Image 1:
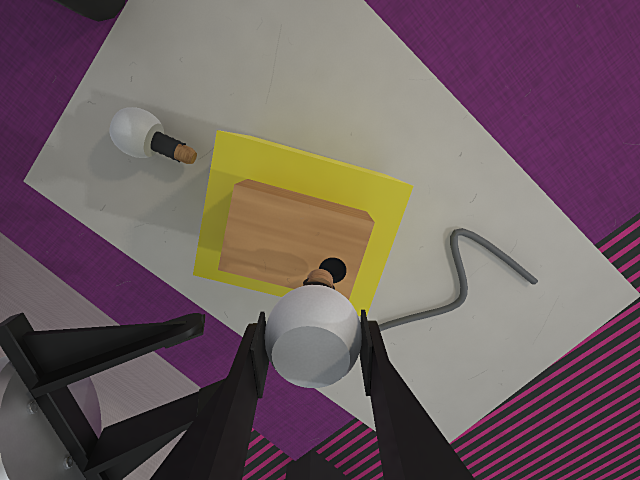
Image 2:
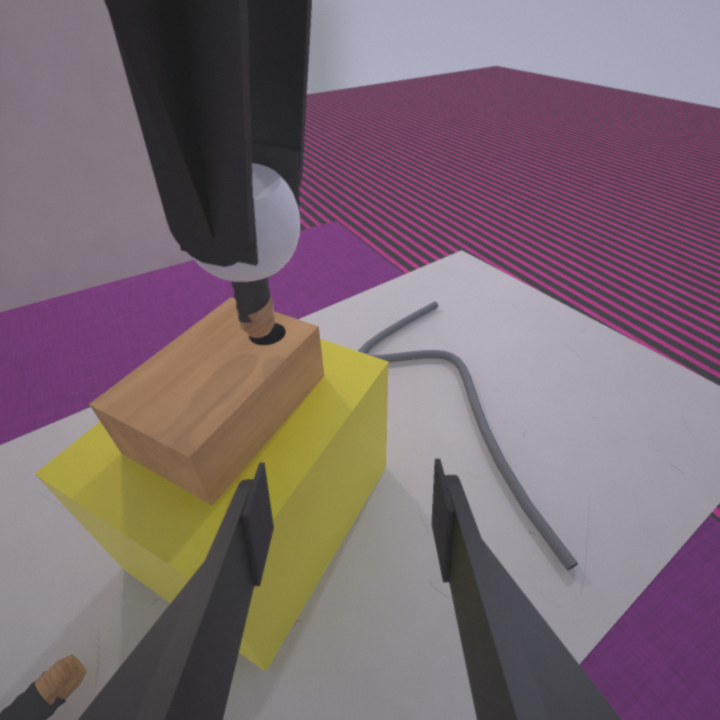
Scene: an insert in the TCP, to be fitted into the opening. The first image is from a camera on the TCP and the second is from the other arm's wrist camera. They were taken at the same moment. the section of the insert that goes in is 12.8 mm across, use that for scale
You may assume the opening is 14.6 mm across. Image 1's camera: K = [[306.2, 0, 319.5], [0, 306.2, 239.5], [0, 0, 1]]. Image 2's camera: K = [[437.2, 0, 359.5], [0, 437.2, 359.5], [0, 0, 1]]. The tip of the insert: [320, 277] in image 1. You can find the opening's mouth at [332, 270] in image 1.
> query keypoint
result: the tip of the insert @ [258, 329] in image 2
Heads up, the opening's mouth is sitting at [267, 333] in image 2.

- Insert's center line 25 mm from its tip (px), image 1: [316, 305]
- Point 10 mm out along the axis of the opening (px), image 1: [333, 278]
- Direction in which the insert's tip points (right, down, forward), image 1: [0.06, -0.37, 0.93]
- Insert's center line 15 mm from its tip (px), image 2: [253, 296]
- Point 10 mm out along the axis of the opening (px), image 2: [262, 312]
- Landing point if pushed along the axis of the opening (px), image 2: [262, 344]
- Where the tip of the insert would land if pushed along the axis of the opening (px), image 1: [320, 271]

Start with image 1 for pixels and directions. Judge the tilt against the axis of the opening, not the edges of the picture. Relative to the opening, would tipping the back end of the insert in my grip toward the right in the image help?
Yes

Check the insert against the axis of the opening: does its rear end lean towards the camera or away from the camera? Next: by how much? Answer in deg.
5 degrees away

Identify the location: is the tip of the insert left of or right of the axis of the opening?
Left

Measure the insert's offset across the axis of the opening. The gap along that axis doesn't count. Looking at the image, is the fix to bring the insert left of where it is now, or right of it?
The fix is to bring it right.

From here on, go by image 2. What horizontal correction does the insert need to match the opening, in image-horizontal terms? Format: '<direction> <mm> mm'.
right 3 mm

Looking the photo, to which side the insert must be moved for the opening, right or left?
Right
